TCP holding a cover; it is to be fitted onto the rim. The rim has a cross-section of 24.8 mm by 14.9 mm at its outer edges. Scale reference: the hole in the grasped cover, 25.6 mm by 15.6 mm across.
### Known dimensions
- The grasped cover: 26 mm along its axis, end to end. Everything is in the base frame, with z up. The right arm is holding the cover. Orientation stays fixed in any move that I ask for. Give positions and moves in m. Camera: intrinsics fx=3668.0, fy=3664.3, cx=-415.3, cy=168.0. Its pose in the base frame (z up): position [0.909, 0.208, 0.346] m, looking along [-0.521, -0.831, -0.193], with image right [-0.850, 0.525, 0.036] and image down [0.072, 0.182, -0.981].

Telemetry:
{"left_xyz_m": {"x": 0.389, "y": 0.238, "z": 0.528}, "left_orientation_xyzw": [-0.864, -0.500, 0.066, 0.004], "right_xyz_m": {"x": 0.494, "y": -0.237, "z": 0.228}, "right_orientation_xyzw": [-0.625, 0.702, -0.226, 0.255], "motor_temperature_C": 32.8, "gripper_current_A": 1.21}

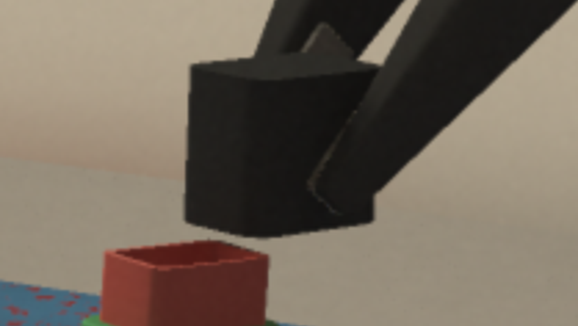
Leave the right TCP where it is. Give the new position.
{"x": 0.494, "y": -0.237, "z": 0.228}
